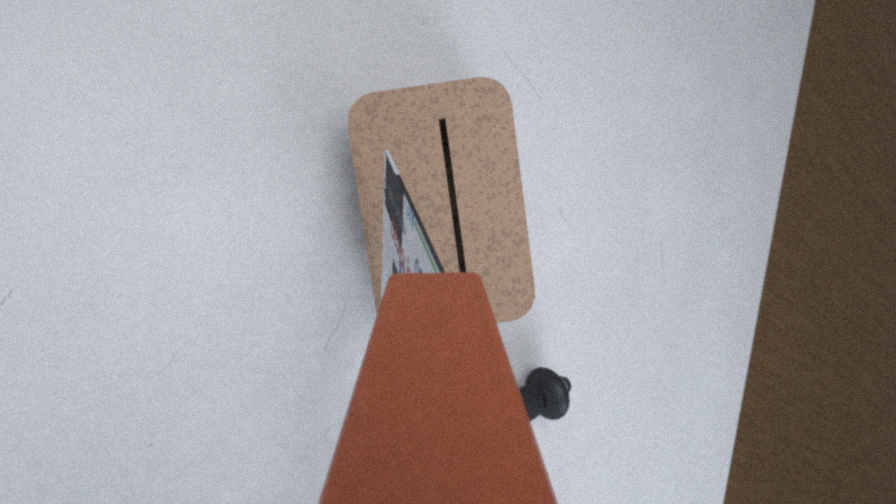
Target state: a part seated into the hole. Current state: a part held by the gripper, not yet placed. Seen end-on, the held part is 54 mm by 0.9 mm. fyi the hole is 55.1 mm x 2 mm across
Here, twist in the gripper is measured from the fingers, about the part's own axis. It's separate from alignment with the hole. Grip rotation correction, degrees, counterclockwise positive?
+4°
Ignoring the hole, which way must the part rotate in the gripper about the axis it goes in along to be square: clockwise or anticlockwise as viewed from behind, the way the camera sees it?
anticlockwise
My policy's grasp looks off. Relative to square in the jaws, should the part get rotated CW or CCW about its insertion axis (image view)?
CCW
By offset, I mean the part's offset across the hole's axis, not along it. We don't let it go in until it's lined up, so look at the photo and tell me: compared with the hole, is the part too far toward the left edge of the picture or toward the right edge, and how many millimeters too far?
Toward the left edge, 19.2 mm
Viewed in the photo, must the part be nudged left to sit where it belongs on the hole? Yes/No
No
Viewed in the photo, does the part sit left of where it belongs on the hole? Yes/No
Yes
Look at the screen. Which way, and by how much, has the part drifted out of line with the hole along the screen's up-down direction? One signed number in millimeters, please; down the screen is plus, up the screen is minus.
+8.2 mm
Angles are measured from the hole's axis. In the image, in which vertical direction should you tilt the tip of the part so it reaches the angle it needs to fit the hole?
Down
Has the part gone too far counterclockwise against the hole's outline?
No
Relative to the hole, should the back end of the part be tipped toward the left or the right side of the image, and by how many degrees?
Toward the left side, 13 degrees
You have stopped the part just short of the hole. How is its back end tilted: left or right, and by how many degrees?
Right, 13°
